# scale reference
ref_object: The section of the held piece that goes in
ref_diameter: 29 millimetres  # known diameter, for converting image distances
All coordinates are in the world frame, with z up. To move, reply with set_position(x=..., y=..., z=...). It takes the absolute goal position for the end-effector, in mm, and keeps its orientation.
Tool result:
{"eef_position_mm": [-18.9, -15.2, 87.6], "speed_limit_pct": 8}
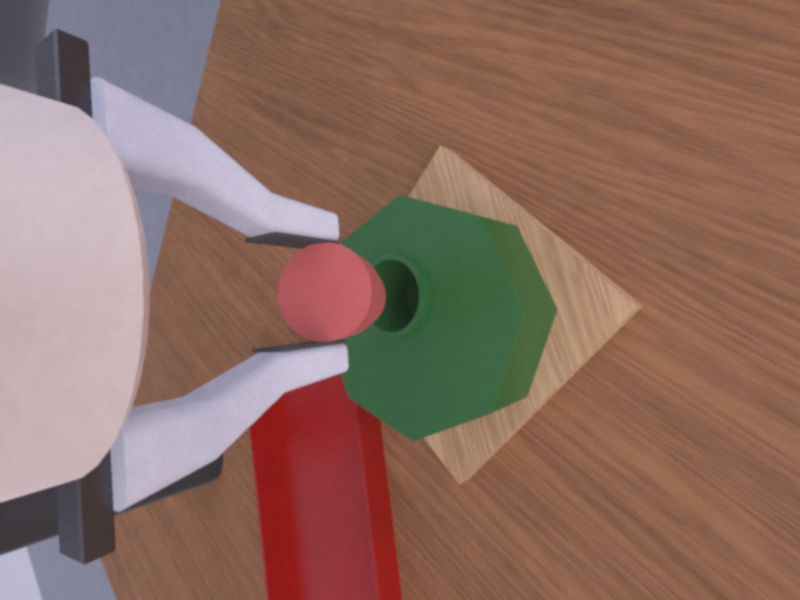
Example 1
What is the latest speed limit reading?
8%
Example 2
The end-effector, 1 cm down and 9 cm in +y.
set_position(x=-18.9, y=74.8, z=77.6)
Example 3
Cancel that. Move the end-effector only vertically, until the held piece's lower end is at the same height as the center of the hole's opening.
set_position(x=-18.9, y=-15.2, z=67.7)
